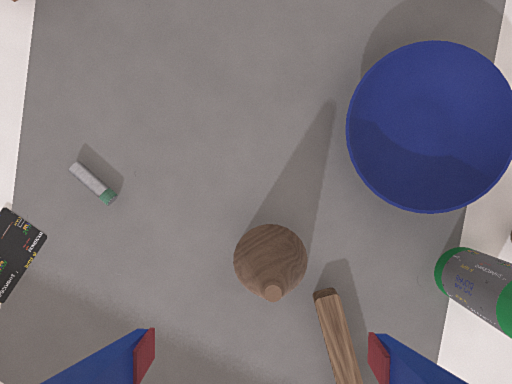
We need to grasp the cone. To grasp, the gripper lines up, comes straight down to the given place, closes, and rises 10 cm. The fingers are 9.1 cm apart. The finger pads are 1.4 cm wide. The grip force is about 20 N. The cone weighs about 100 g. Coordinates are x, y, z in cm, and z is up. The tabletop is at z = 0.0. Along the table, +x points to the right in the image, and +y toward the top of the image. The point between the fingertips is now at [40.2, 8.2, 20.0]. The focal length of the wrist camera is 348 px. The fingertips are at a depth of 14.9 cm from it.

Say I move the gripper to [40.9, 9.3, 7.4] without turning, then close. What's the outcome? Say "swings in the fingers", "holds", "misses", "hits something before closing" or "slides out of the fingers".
misses

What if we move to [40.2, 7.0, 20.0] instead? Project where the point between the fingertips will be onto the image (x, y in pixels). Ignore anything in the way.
[260, 371]

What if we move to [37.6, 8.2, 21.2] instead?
[194, 358]

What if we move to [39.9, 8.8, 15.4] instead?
[256, 293]

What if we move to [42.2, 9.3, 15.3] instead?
[297, 283]
